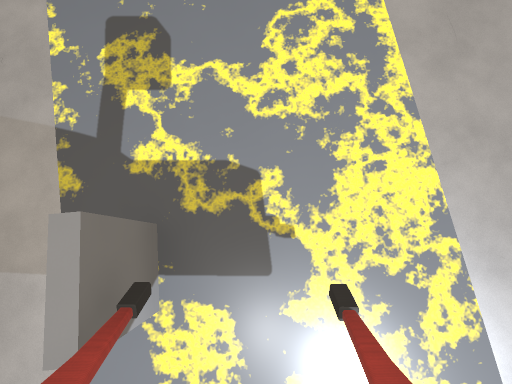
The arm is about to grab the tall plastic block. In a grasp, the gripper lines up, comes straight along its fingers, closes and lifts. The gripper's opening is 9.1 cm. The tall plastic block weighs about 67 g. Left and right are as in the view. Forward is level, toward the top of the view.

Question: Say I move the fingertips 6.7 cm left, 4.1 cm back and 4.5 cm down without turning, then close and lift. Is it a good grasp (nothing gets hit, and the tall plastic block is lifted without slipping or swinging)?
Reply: No
